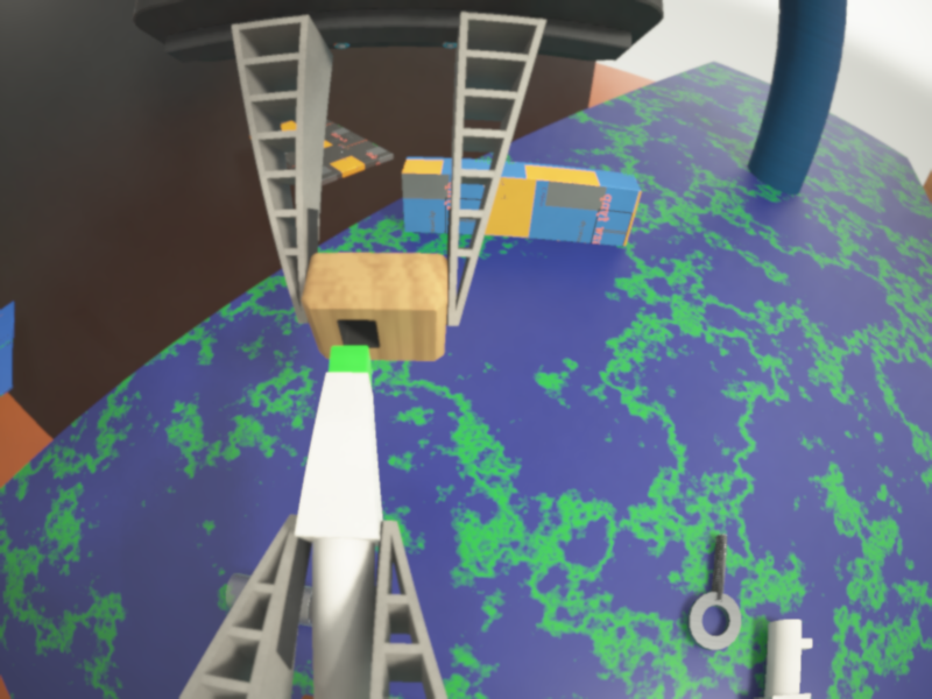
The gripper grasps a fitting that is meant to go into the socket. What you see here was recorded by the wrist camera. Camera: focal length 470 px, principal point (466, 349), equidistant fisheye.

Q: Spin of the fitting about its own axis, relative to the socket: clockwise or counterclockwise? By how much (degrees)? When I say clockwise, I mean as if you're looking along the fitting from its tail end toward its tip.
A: Clockwise, 2 degrees
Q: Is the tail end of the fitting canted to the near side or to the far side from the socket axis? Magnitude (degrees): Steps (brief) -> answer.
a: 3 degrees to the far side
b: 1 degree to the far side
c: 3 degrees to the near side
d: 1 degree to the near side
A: If it were straight, the fitting would be seen about 60° from end-on
It's seen about 63° from end-on
Its tail end leans 63 - 60 = 3° to the far side, so its tip points to the near side
=> a
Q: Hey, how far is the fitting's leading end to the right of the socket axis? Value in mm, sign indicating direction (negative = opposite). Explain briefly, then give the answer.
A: Tip at (352, 357), socket at (359, 334)
Gap along the axis ≈ 10.0 mm
Pushed straight in, it lands at (356, 322)
Its miss has a component of 4.0 px left
Scale that way ≈ 3.9 px/mm
Offset = 4.0 / 3.9 = 1.0 mm
=> -1.0
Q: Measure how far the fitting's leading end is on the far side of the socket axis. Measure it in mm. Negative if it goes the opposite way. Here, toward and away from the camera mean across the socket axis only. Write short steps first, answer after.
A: Tip at (352, 357), socket at (359, 334)
Gap along the axis ≈ 10.0 mm
Pushed straight in, it lands at (356, 322)
Its miss has a component of 11.1 px to the near side
Scale that way ≈ 2.18 px/mm
Offset = 11.1 / 2.18 = 5.1 mm
=> -5.1
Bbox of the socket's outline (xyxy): [335, 319, 380, 348]
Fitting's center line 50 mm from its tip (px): (343, 574)
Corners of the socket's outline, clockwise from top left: (335, 319), (376, 319), (380, 348), (343, 347)
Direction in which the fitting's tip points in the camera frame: [-0.04, -0.88, 0.47]
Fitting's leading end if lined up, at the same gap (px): (355, 368)
